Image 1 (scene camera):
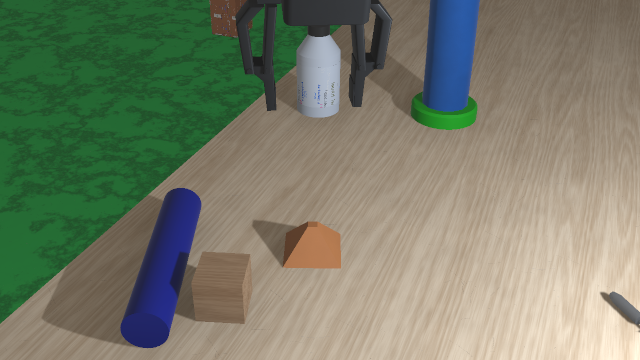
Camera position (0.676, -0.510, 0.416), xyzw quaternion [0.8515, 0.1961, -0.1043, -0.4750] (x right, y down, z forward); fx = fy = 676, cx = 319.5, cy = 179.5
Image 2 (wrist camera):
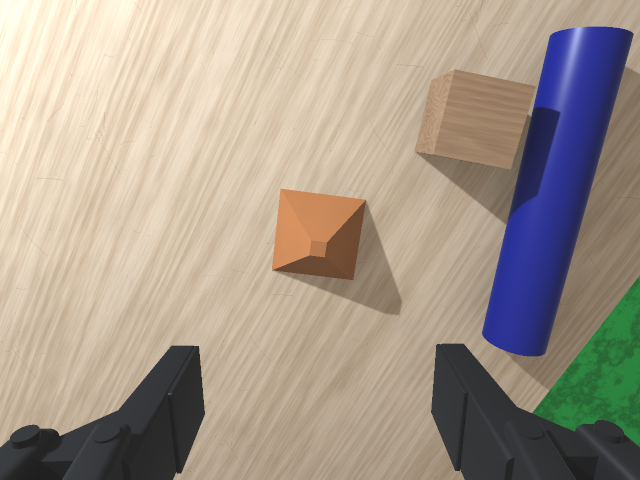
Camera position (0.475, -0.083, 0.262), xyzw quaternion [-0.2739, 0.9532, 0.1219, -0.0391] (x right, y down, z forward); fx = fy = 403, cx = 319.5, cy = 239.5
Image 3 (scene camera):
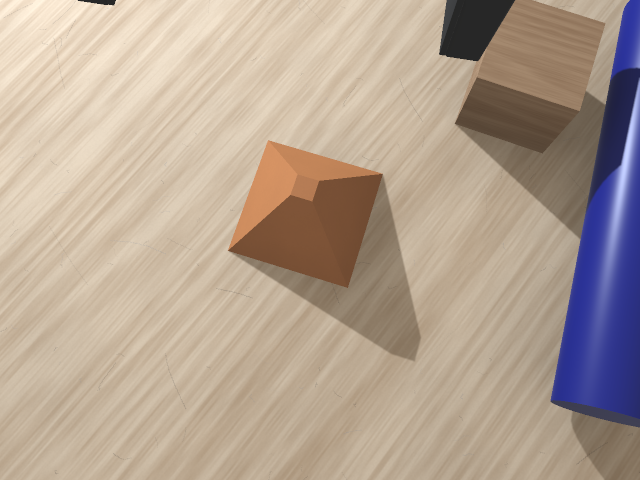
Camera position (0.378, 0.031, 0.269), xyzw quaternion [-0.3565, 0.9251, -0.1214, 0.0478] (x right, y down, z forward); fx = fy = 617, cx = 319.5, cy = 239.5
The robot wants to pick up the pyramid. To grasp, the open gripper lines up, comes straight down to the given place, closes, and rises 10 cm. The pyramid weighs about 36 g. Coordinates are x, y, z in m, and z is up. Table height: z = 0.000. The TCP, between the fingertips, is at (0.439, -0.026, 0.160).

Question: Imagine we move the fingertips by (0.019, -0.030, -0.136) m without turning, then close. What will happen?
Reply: The fingers miss it, and close on air.

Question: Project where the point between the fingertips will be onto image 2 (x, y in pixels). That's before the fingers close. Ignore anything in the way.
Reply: (317, 191)

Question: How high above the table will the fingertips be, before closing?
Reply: 0.024 m
